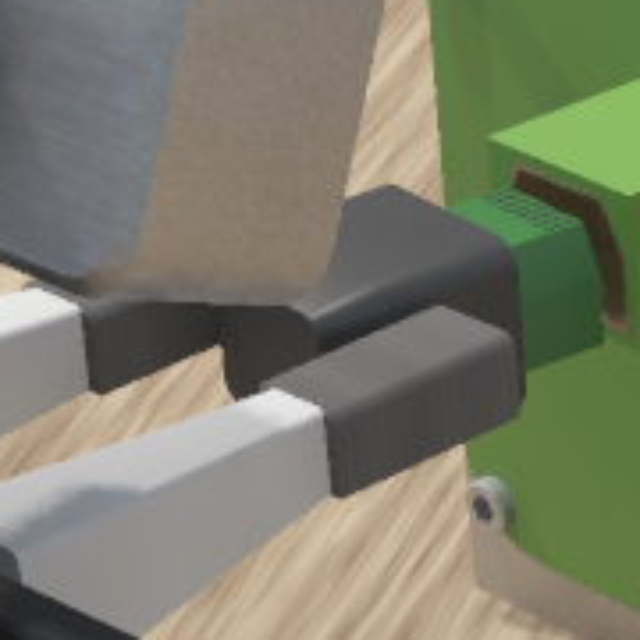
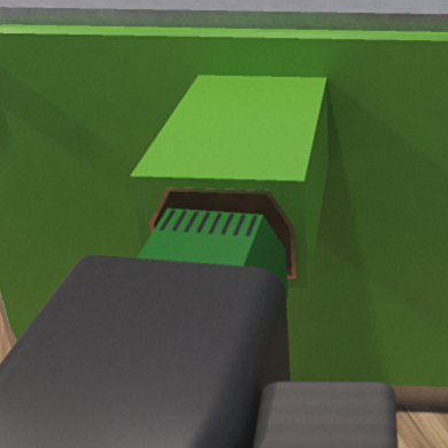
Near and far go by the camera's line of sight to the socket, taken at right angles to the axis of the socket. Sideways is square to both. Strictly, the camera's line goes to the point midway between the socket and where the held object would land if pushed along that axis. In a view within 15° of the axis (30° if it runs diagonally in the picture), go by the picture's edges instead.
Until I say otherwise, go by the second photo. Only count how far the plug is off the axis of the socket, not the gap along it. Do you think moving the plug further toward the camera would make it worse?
No
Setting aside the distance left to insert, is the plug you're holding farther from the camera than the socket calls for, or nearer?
Farther
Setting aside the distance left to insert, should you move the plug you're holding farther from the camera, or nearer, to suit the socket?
Nearer
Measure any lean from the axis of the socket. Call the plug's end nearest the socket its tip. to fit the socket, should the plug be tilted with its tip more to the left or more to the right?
left
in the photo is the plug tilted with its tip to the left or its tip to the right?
right
